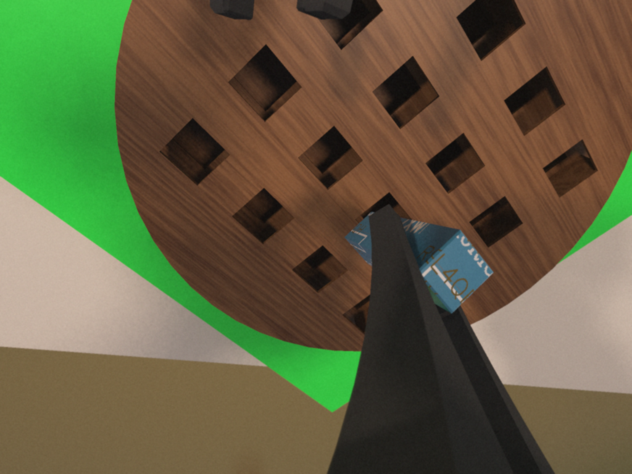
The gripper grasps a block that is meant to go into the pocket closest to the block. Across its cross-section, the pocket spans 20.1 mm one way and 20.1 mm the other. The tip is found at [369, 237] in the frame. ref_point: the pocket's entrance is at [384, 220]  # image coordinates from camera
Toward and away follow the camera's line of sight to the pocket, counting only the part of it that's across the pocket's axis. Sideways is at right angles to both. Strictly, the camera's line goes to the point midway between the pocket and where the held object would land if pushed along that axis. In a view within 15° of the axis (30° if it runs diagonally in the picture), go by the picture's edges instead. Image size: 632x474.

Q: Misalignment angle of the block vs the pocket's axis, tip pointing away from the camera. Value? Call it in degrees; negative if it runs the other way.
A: +15
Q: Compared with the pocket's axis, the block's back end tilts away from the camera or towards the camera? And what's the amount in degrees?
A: Towards, 15 degrees
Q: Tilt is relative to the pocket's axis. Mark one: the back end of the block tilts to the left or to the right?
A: right
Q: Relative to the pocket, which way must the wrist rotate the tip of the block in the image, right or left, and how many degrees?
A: Right, 15 degrees
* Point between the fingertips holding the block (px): [408, 243]
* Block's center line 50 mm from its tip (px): [421, 258]
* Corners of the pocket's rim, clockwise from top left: [355, 219], [389, 191], [413, 220], [379, 246]
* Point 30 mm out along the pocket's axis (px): [403, 252]
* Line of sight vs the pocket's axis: 30 degrees
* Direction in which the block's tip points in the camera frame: [-0.20, -0.13, 0.97]
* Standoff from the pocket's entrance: 13.7 mm
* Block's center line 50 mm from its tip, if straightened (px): [402, 309]
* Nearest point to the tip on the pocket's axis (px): [392, 233]
